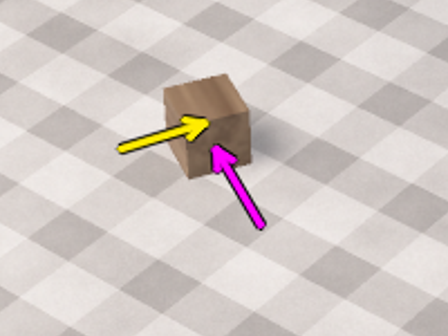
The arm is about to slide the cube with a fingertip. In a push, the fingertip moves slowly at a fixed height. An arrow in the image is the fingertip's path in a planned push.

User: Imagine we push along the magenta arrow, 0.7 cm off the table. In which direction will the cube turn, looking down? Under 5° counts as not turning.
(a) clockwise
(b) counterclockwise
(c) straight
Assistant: c
